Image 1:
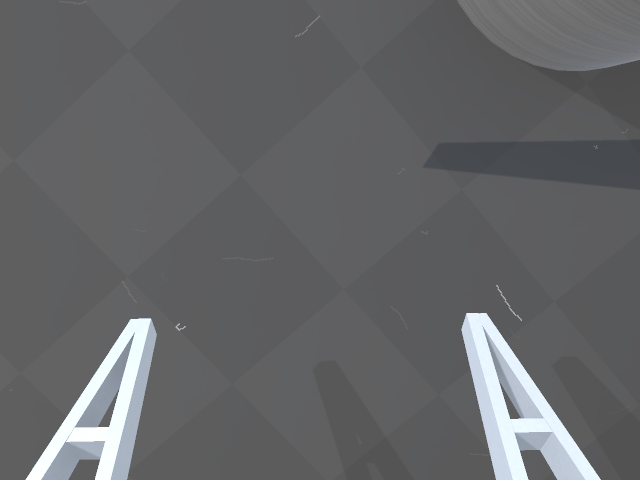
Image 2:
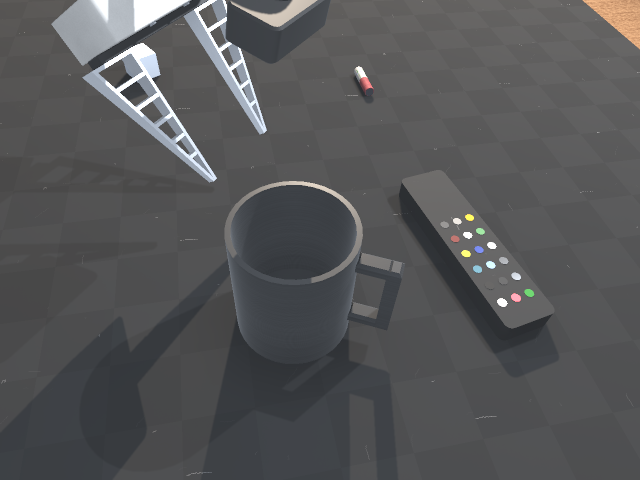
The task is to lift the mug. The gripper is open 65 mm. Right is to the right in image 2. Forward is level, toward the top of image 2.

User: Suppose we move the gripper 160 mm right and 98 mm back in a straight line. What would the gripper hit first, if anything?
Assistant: The mug
